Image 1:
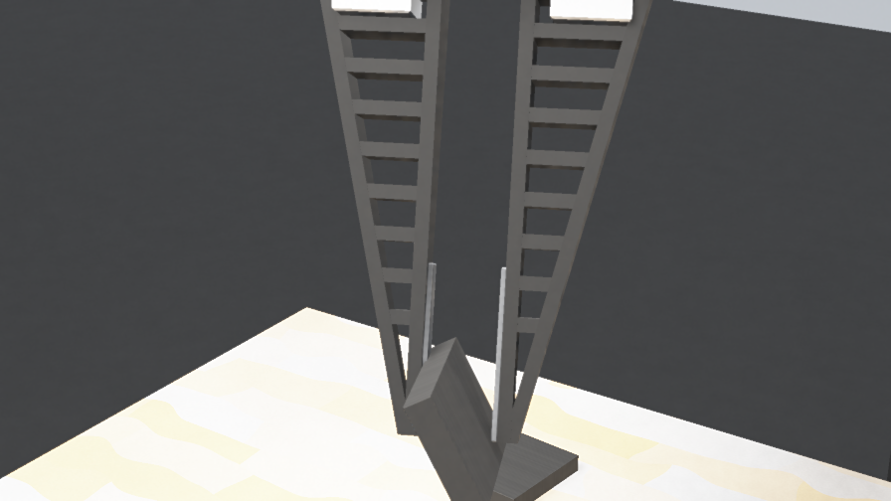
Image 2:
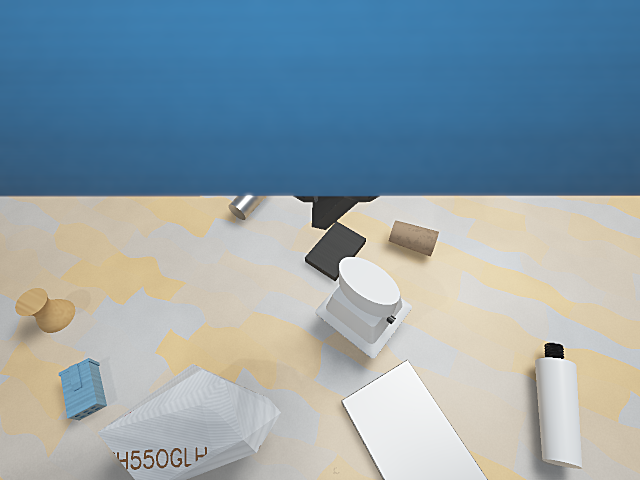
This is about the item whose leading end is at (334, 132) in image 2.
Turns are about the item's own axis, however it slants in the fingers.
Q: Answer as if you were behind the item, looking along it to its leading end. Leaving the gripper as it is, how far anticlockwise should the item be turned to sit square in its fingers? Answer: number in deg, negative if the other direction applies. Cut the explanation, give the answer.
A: +27.6

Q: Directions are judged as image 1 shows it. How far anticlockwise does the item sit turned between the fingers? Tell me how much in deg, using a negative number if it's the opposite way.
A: +27.6
